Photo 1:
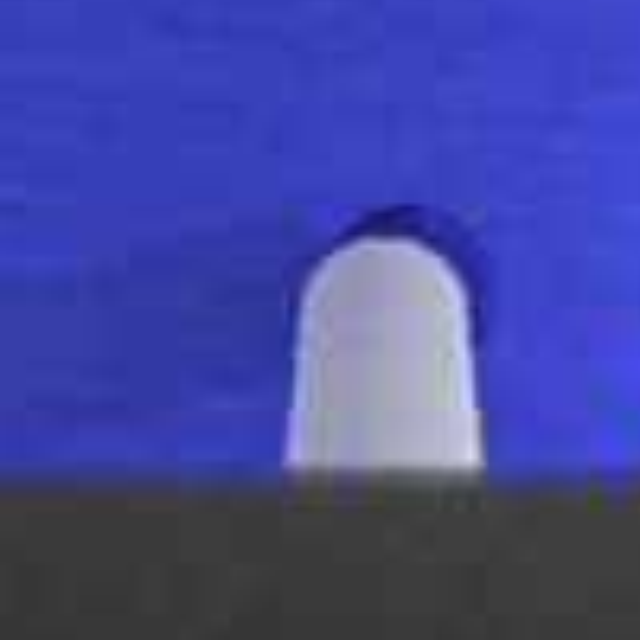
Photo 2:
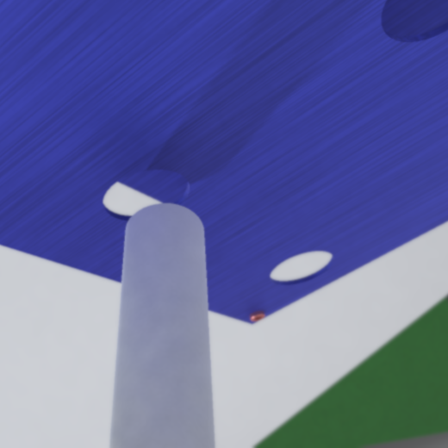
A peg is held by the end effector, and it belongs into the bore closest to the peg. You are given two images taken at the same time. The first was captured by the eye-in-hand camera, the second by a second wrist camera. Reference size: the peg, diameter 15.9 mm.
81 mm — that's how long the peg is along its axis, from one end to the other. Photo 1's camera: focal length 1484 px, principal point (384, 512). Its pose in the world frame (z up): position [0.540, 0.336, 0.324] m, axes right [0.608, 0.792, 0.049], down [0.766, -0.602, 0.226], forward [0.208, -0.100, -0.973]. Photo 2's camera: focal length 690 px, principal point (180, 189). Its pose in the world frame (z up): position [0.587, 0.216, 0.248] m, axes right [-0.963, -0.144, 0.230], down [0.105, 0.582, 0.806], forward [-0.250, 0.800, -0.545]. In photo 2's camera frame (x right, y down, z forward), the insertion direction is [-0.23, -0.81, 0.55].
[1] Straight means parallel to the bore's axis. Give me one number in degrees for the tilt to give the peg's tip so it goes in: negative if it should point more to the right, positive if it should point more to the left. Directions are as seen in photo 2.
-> +10°

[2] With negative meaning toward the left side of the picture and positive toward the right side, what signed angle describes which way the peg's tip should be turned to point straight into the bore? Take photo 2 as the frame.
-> -10°

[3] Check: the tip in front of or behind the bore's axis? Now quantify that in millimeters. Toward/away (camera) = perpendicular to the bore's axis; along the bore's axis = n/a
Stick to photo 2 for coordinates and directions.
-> in front, 2 mm

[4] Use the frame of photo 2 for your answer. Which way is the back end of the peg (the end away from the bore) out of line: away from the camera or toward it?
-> Toward it

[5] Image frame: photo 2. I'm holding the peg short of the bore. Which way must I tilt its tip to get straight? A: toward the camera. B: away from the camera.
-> A

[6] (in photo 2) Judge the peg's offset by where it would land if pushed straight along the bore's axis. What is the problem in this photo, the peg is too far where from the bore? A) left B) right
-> B

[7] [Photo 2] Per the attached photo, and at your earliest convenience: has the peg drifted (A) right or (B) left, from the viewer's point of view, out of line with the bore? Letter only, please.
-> A
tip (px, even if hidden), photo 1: (383, 307)
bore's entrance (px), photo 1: (407, 294)
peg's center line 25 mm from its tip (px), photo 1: (383, 435)
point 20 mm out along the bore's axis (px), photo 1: (421, 311)
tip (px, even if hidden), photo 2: (164, 227)
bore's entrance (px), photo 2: (146, 196)
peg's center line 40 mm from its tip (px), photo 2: (162, 397)
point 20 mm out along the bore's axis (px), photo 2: (167, 278)
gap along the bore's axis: 10 mm
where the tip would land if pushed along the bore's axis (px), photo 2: (154, 188)
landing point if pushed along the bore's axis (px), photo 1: (379, 298)

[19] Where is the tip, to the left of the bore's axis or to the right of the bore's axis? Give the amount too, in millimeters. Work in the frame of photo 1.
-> left, 3 mm

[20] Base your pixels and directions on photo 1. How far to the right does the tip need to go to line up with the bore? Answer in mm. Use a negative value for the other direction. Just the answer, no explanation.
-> +3
